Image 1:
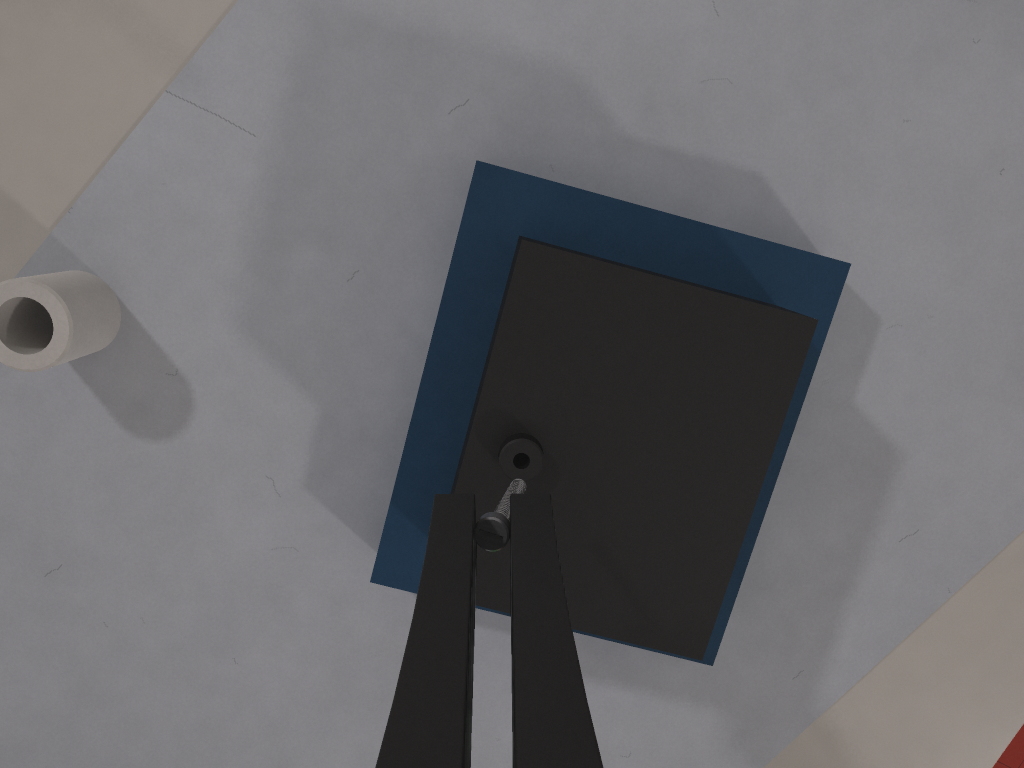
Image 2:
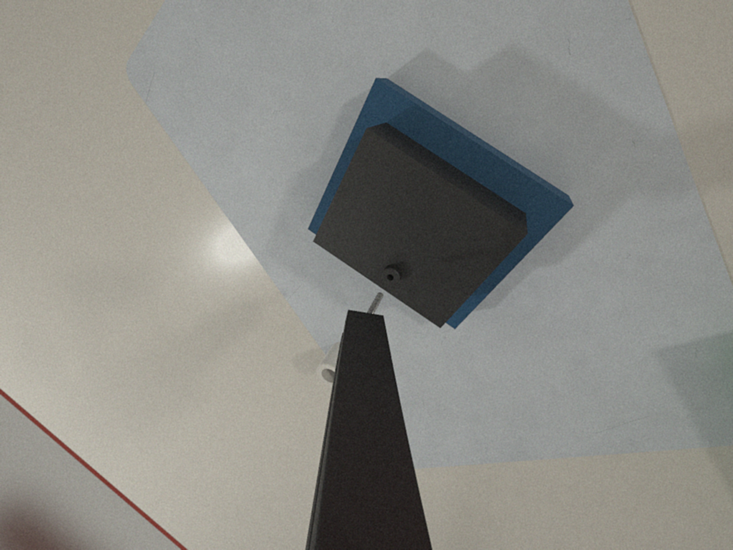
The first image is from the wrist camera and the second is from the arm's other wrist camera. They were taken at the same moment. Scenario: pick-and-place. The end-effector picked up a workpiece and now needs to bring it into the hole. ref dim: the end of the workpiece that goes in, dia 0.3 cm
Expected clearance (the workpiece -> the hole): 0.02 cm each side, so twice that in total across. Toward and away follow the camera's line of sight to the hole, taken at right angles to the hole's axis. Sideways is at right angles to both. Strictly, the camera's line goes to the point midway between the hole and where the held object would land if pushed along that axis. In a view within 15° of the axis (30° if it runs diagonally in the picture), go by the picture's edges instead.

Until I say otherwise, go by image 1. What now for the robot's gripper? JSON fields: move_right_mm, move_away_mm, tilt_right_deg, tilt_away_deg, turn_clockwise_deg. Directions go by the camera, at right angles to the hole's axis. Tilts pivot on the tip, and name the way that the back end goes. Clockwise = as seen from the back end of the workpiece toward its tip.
{"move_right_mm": 0.9, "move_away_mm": -0.3, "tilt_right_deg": 11, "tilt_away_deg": 1, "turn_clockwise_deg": 0}
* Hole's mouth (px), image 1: [521, 461]
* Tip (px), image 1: [518, 485]
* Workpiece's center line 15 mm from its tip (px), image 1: [502, 513]
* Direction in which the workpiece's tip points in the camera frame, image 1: [0.19, -0.19, 0.96]
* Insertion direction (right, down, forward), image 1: [-0.01, -0.20, 0.98]
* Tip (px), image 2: [380, 294]
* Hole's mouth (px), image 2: [390, 277]
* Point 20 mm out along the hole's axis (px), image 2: [376, 299]
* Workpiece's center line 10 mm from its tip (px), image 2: [371, 310]
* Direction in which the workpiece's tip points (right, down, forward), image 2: [0.39, -0.59, 0.71]
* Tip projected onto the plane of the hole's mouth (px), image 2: [390, 279]
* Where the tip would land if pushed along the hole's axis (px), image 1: [517, 462]
